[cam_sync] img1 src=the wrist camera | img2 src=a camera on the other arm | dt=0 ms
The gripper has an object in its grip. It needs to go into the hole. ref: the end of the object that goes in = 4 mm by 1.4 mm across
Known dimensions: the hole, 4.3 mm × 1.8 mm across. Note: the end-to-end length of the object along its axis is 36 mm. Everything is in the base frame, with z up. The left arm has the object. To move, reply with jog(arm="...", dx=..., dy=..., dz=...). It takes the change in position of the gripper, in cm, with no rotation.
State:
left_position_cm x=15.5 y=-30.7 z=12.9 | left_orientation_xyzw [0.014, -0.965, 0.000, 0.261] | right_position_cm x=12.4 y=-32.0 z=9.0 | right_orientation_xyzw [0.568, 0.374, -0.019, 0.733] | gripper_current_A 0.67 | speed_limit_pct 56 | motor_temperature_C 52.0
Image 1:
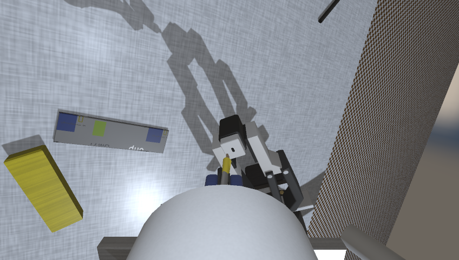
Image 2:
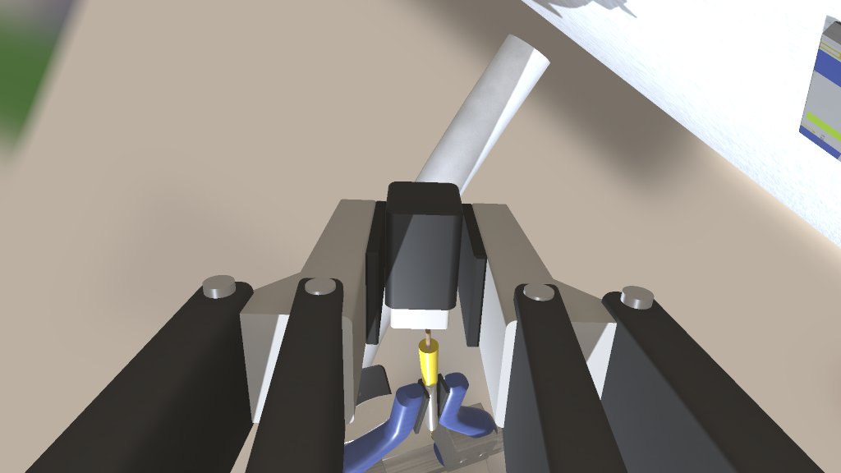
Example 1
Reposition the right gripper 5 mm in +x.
jog(arm="right", dx=0.5, dy=0.0, dz=0.0)
